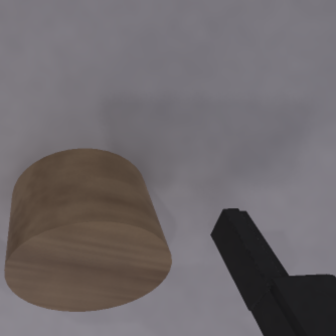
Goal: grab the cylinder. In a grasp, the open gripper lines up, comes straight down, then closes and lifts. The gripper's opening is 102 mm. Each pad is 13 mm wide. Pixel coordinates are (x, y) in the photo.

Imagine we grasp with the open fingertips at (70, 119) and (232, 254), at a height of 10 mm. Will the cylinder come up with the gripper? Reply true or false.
false
